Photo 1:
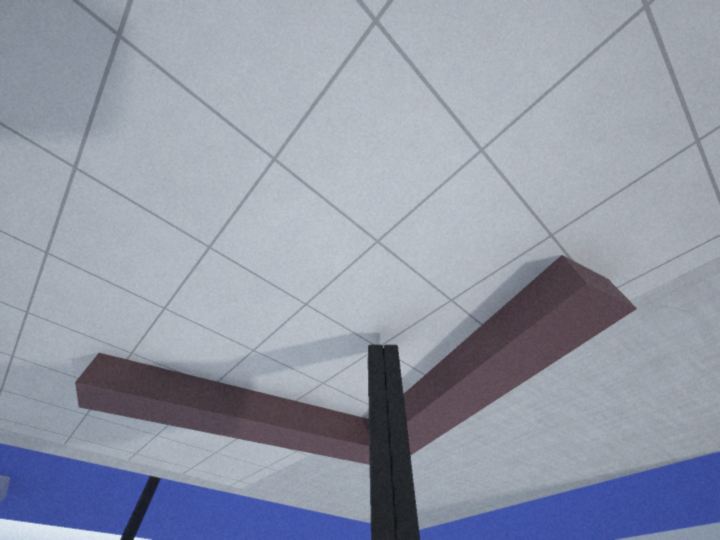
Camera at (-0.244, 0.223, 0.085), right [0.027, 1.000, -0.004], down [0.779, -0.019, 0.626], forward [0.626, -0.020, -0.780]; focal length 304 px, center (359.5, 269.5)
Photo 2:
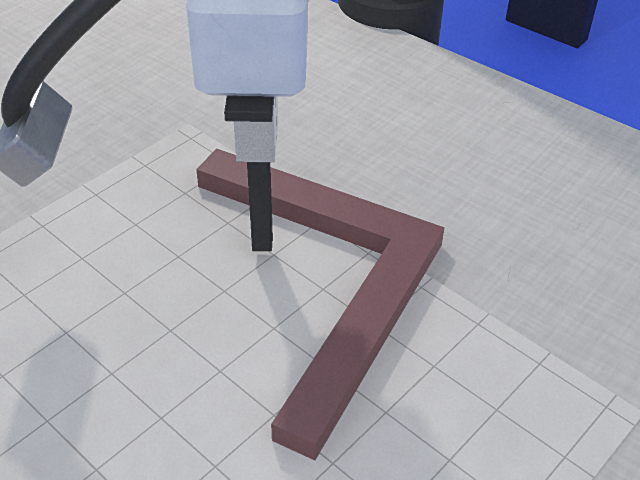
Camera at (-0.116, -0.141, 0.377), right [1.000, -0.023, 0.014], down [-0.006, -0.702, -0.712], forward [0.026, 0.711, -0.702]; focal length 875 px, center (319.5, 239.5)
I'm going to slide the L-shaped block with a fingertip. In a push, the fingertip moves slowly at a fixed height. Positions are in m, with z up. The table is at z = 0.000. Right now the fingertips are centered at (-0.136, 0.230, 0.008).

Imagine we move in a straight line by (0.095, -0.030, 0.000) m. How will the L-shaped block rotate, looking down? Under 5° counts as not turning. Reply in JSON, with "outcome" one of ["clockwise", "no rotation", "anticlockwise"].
{"outcome": "no rotation"}

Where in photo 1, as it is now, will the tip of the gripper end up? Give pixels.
(331, 447)
